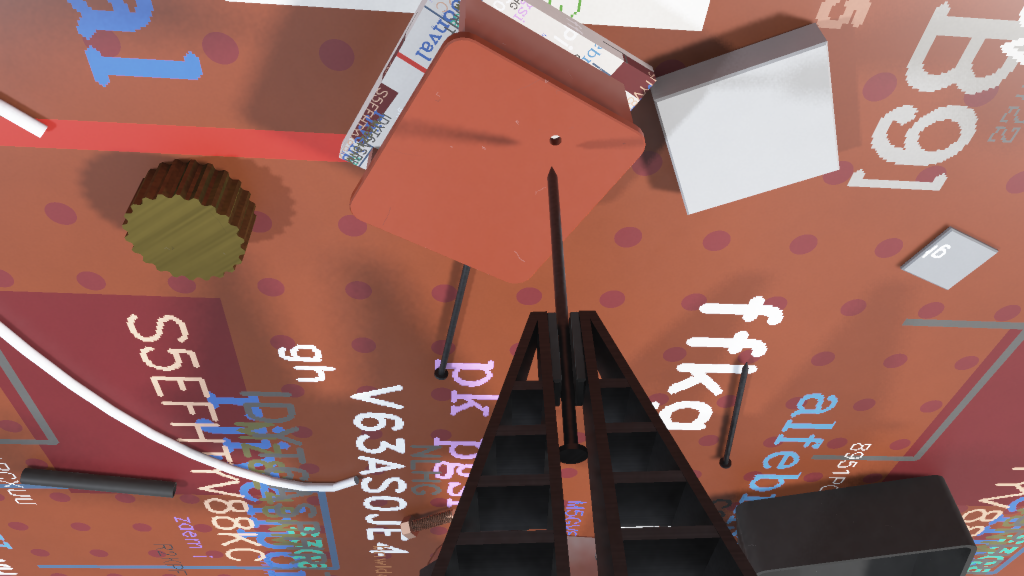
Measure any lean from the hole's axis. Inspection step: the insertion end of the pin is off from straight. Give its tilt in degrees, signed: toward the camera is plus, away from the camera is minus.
3.5°
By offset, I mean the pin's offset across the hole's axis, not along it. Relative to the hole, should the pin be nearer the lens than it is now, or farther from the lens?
Nearer
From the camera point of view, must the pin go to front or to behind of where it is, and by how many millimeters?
To front, 2.1 mm
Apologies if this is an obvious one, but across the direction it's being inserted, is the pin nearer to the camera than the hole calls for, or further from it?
further
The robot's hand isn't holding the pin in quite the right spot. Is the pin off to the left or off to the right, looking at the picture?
It's off to the left.
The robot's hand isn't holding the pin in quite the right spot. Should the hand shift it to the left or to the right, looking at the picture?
It should shift it to the right.
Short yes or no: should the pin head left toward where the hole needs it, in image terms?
No
